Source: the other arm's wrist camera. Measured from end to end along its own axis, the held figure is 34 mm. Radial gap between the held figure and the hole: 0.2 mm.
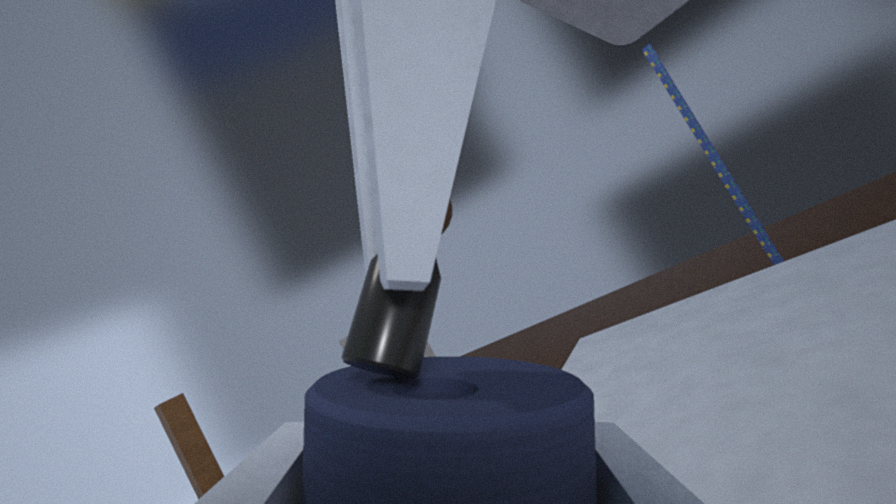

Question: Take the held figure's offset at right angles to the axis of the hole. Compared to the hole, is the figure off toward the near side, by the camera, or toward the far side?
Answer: Toward the far side, 3 mm.
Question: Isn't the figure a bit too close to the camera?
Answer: No
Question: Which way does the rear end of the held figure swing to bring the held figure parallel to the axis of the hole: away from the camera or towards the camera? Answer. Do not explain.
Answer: towards
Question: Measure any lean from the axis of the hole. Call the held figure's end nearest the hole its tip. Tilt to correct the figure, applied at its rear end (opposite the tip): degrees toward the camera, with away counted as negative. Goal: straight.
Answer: 17.4°
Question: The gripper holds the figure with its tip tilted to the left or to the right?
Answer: The tip is tilted to the left.
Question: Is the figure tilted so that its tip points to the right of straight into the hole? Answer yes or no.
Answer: no
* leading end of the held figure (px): (379,370)
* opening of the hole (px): (435,388)
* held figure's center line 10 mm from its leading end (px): (396,308)
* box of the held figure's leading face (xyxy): [343, 360, 415, 379]
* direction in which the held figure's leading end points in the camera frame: [-0.20, 0.90, -0.39]
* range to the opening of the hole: 6.5 cm
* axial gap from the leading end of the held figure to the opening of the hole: 2 mm
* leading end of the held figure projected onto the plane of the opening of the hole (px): (379,385)
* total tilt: 21.9 deg
